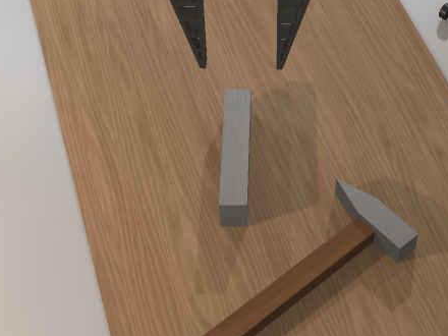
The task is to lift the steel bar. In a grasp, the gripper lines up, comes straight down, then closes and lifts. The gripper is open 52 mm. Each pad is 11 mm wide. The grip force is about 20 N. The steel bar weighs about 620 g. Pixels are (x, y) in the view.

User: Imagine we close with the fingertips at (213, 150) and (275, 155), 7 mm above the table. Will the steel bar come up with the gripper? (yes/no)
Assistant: yes
